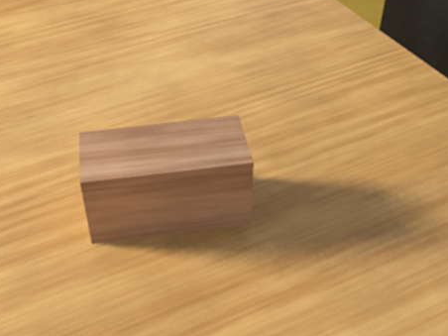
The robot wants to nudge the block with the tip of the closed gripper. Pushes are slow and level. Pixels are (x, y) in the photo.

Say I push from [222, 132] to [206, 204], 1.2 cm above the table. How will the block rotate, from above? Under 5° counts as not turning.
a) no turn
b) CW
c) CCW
b
